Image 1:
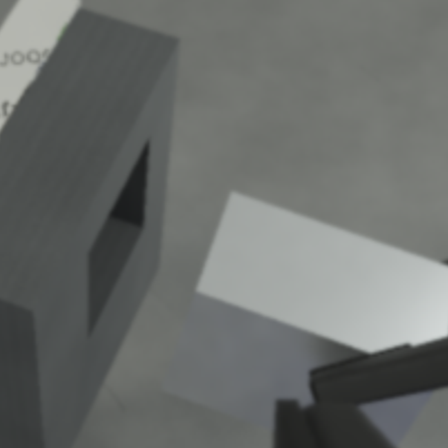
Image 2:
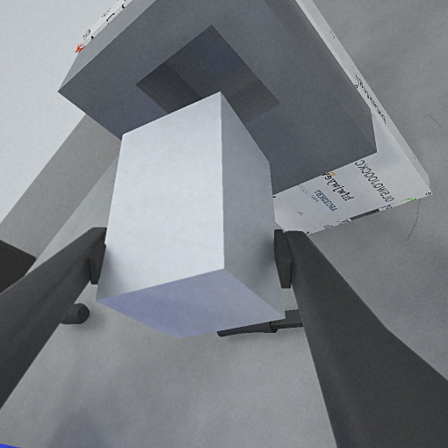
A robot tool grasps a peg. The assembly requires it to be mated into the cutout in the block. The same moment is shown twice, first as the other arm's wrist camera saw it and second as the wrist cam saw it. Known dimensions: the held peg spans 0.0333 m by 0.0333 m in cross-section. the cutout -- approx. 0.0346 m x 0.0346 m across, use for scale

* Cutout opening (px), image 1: (118, 239)
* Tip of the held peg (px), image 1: (195, 291)
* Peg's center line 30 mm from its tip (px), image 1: (323, 336)
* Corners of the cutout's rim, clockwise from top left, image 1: (150, 135), (143, 228), (88, 339), (87, 253)
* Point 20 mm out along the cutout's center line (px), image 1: (201, 269)
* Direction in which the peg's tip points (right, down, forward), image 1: [-0.94, -0.34, 0.06]
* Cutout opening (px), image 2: (207, 94)
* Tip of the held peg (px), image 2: (199, 149)
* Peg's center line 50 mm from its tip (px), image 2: (195, 300)
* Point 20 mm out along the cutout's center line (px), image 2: (199, 136)
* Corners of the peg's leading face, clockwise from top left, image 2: (122, 134), (220, 91), (269, 162), (183, 192)
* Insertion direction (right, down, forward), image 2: [0.11, -0.80, 0.59]
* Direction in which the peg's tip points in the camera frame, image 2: [-0.01, -0.83, 0.56]
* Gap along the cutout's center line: 20.4 mm
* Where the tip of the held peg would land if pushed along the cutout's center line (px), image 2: (207, 106)
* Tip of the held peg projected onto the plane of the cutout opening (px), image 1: (111, 261)
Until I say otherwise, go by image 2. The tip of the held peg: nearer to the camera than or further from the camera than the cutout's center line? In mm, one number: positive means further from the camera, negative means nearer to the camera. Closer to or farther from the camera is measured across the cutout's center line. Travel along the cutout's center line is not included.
5.2
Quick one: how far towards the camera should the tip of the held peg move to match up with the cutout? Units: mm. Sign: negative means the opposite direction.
5.2
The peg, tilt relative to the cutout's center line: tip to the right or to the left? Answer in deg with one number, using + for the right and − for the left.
-8
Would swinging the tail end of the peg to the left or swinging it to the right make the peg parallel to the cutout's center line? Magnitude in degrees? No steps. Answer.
Left, 8 degrees
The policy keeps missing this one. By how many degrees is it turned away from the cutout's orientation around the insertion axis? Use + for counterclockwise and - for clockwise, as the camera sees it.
-13°
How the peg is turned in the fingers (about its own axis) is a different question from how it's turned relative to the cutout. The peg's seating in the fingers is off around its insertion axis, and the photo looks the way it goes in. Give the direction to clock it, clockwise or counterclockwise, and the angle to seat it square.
clockwise, 28°
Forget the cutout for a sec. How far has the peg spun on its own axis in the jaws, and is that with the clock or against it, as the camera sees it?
28 degrees against the clock
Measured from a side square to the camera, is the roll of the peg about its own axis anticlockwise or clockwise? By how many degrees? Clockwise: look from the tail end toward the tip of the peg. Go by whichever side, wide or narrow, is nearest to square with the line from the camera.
Anticlockwise, 32 degrees
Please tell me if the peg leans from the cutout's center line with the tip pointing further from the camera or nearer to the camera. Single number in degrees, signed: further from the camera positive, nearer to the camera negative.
-1
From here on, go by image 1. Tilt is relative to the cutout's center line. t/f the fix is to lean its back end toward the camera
true
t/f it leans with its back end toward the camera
false
